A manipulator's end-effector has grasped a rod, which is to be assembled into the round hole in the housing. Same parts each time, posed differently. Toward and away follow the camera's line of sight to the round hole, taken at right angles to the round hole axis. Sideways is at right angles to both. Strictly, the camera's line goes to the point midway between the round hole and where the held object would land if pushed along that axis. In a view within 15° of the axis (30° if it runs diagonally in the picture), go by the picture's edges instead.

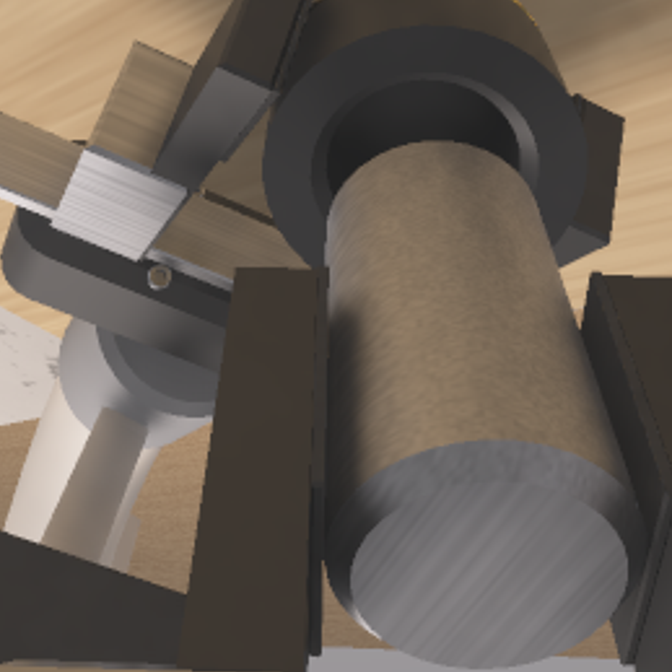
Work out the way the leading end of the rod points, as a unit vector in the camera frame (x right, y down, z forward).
[0.01, -0.44, 0.90]

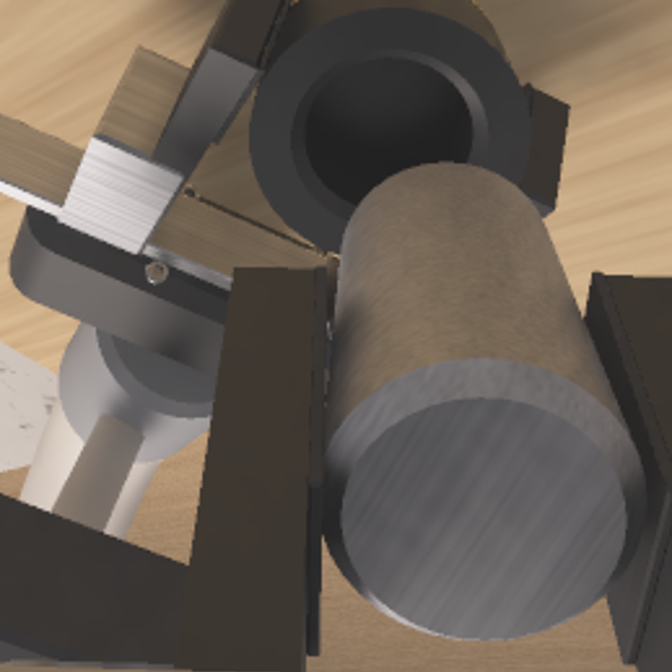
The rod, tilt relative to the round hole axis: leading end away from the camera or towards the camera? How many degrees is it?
8° away
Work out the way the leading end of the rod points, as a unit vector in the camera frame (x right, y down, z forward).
[0.07, -0.25, 0.97]

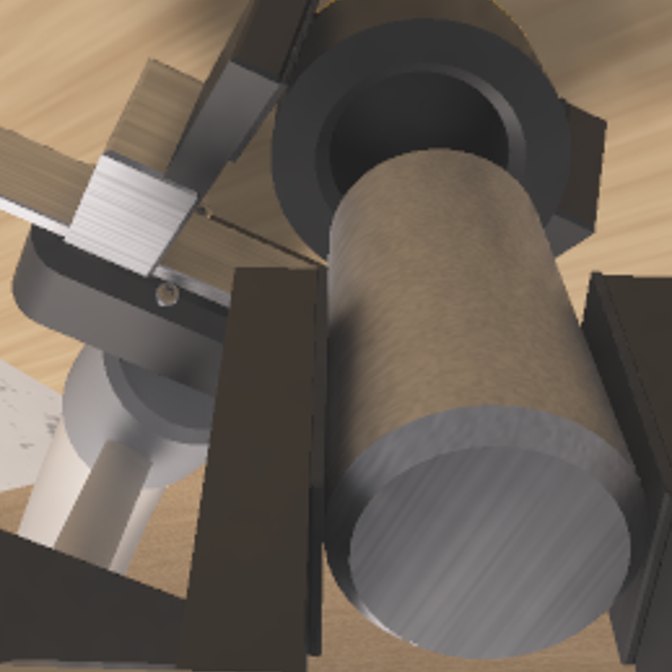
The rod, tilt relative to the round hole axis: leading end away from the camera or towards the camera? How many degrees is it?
0°
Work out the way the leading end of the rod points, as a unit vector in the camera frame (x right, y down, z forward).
[0.02, -0.36, 0.93]

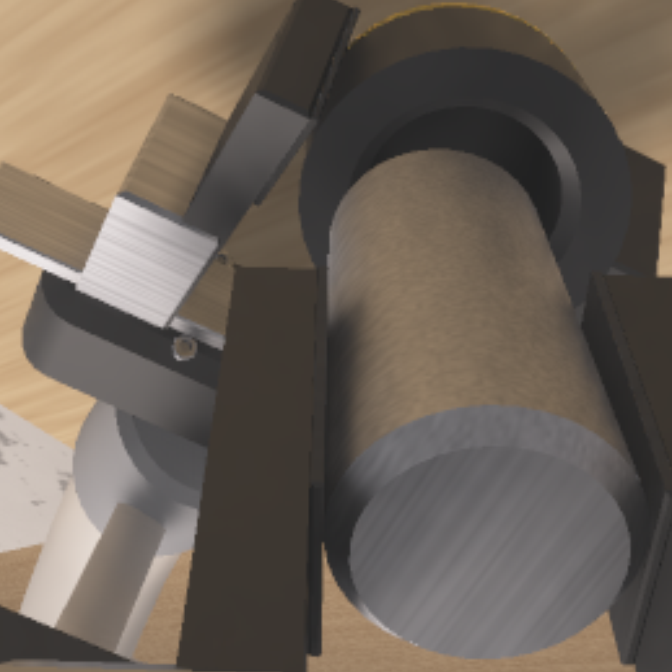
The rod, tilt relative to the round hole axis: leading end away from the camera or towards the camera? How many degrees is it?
3° towards
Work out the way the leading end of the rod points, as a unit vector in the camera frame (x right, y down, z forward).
[0.02, -0.36, 0.93]

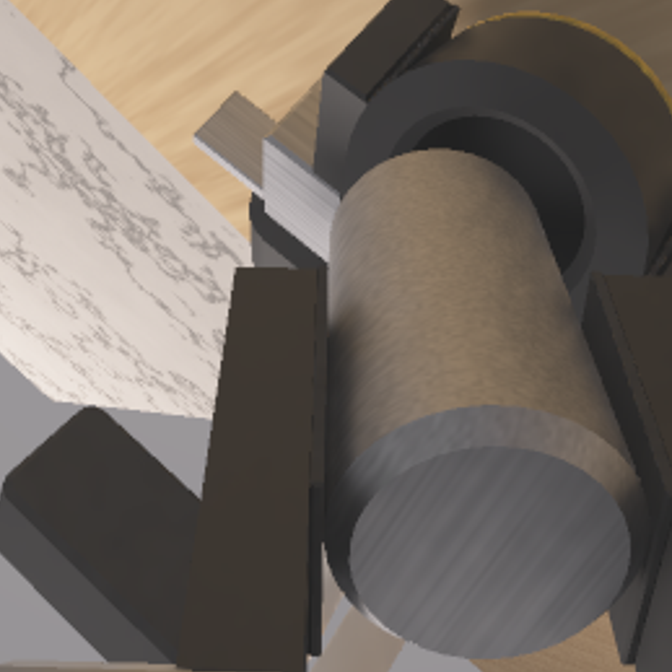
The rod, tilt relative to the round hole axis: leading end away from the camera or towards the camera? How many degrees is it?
17° away
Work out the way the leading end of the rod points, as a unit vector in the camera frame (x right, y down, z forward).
[0.02, -0.36, 0.93]

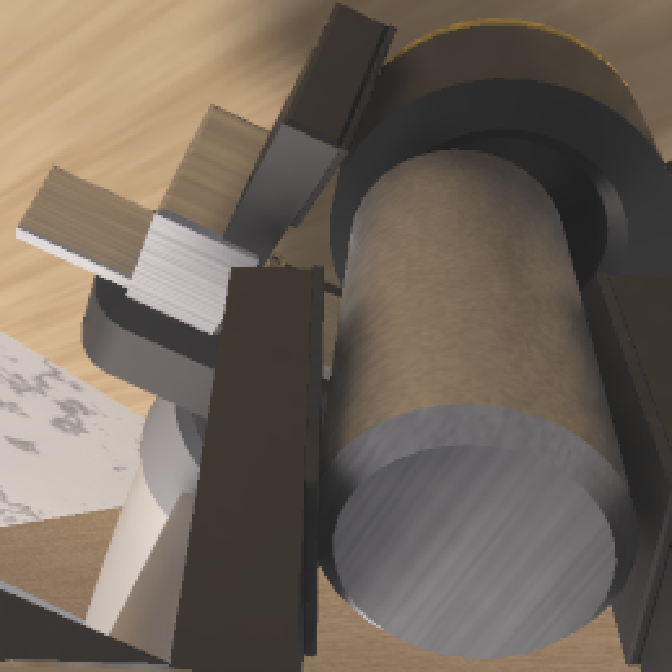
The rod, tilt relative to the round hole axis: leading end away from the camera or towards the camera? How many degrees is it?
0°
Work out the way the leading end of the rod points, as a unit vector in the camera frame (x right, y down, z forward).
[0.10, -0.36, 0.93]

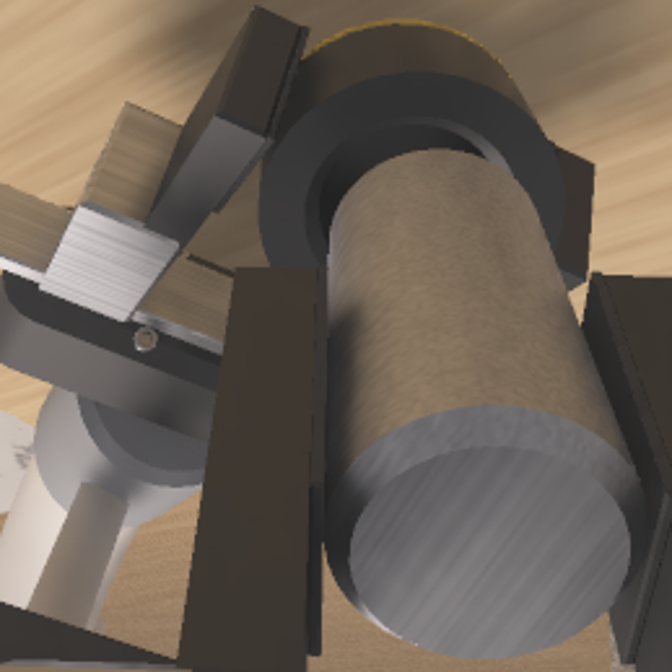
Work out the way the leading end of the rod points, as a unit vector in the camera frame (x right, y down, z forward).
[0.02, -0.36, 0.93]

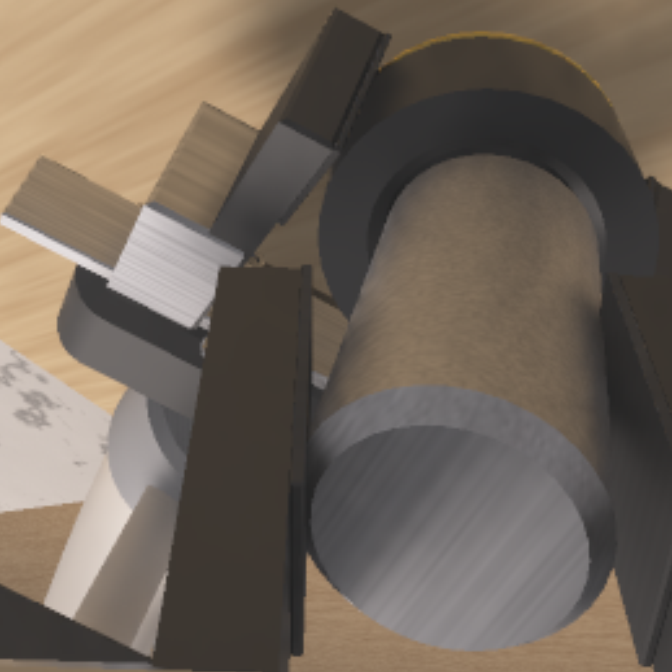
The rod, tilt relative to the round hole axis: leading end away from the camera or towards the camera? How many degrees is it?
2° away
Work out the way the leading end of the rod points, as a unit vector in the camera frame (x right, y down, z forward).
[0.23, -0.32, 0.92]
